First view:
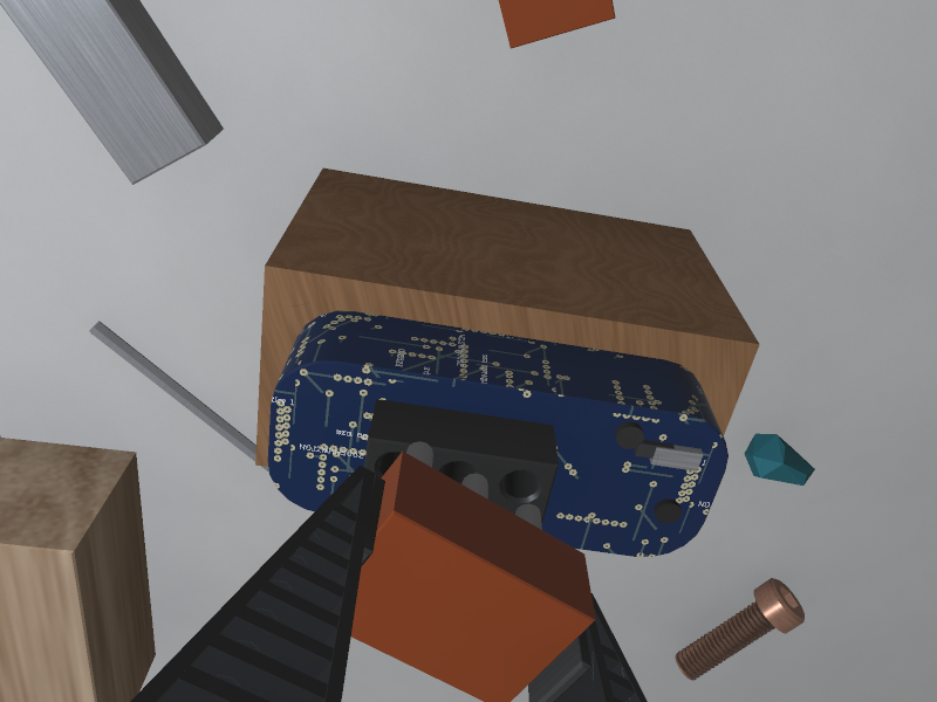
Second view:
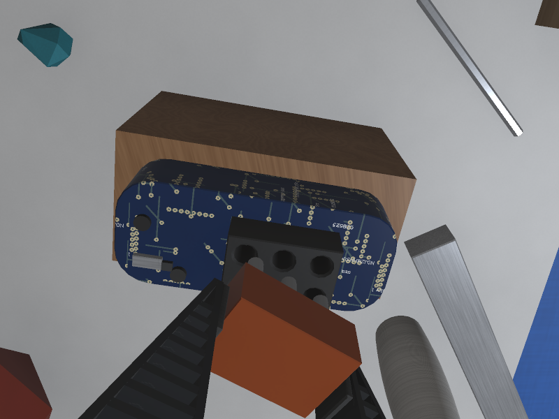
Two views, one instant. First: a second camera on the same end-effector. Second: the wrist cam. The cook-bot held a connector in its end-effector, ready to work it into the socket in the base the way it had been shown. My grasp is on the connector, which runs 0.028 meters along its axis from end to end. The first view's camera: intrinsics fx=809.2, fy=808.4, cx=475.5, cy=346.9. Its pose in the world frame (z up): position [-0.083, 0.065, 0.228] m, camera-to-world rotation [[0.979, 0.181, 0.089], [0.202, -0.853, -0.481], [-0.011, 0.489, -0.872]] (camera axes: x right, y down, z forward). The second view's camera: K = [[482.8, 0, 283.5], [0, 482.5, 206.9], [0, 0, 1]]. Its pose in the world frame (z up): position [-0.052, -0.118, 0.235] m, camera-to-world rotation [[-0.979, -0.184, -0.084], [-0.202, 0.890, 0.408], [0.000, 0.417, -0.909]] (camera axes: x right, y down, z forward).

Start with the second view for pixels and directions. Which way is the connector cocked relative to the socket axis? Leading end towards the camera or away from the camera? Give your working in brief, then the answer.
Leading end at [277, 295]
20 mm back along its center line: [276, 341]
If it were straight, that would be at [276, 338]
The difference has a component of 2.4 px away from the camera
At about 2.92 px/mm, that's 2.4 / 2.92 = 0.8 mm
Its back end leans asin(0.8 / 20) = 2° that way, so its leading end points towards the camera
Answer: towards

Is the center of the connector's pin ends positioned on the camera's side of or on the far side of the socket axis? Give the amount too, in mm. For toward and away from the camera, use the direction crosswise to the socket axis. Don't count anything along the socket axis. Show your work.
The second view: leading end at [277, 295], socket at [279, 277]
The first view: leading end at [456, 505], socket at [454, 501]
Let g be the gap along the axis, d the offset away from the second view's camera, and s the offset to the right in the second view
s ≈ -0.6 mm
In the second view it looks 5.7 mm out along the axis: 0.54 g + 0.84 d = 5.7
In the first view it looks 0.6 mm out along the axis: 0.65 g - 0.76 d + 0.03 s = 0.6
Solving: g = 5.1 mm, d = 3.5 mm
Answer: far side, 3.5 mm

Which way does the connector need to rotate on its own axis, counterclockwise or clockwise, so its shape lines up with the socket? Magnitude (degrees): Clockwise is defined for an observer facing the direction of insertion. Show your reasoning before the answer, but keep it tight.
Across its leading end, its midline runs from [240, 274] to [312, 315]
Matched to the socket, that would run from [233, 289] to [320, 302]
So it's rolled about 25° clockwise
Answer: counterclockwise, 25°
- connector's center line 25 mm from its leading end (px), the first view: [452, 604]
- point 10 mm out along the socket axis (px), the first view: [452, 537]
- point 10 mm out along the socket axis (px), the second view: [279, 295]
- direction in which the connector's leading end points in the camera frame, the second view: [0.01, -0.45, 0.89]
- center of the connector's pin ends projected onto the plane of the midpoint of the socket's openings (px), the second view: [277, 286]
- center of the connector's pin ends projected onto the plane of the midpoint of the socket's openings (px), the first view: [457, 487]

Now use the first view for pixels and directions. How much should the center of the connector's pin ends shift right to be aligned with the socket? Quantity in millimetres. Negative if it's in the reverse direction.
-0.5
